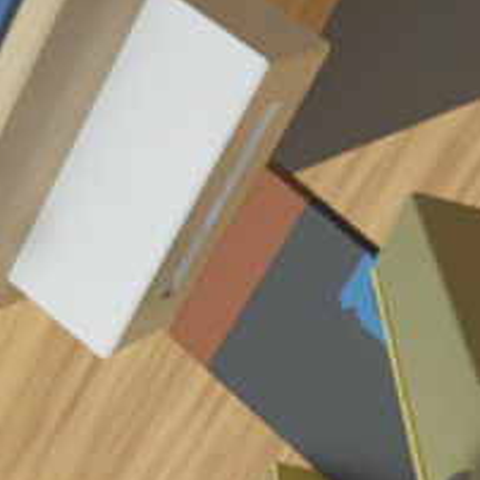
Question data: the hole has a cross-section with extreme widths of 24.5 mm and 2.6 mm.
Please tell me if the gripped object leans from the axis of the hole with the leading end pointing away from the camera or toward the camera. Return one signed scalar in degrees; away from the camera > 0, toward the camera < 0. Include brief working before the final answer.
If it were straight, the gripped object would be seen about 74° from end-on
It's seen about 76° from end-on
Its back end leans 76 - 74 = 2° away from the camera, so its leading end points toward the camera
So: -2

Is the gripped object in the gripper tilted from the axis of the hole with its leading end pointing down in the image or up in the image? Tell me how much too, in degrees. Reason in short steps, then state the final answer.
Leading end at (218, 249)
20 mm back along its center line: (372, 384)
If it were straight, that would be at (379, 373)
The difference has a component of 12.9 px down in the image
At about 10.5 px/mm, that's 12.9 / 10.5 = 1.2 mm
Its back end leans asin(1.2 / 20) = 3° that way, so its leading end points up in the image
So: Up, 3 deg

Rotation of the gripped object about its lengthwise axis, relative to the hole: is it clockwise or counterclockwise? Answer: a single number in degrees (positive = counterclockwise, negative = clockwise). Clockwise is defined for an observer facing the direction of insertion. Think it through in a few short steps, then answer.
Across its leading end, its midline runs from (171, 329) to (269, 162)
Matched to the hole, that would run from (161, 336) to (279, 157)
So it's rolled about 10° counterclockwise
So: 10

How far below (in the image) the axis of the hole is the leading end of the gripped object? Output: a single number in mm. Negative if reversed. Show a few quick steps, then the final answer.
Leading end at (218, 249), hole at (218, 204)
Gap along the axis ≈ 2.6 mm
Pushed straight in, it lands at (198, 234)
Its miss has a component of 35.8 px down in the image
Scale that way ≈ 9.99 px/mm
Offset = 35.8 / 9.99 = 3.6 mm
So: 3.6

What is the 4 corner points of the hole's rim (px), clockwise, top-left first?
(268, 106), (280, 102), (172, 295), (159, 301)

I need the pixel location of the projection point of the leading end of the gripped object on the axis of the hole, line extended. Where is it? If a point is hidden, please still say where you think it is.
(238, 219)
